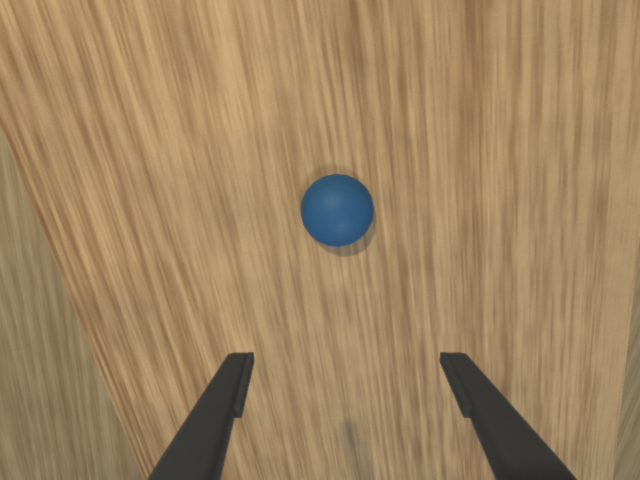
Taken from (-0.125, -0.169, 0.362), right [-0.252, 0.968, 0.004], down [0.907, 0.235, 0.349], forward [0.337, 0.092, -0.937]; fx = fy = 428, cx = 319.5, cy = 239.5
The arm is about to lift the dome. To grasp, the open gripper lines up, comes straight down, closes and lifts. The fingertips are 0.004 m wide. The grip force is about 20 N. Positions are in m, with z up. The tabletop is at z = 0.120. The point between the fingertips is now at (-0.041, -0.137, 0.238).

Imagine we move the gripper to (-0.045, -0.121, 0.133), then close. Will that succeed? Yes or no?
No

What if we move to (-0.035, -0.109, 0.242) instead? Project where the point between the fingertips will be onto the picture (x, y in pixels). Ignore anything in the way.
(420, 394)

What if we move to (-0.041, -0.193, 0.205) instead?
(209, 278)

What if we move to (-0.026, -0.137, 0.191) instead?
(331, 322)

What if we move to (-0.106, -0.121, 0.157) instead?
(405, 148)

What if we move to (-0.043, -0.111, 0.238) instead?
(422, 366)

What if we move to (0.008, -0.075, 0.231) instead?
(457, 475)
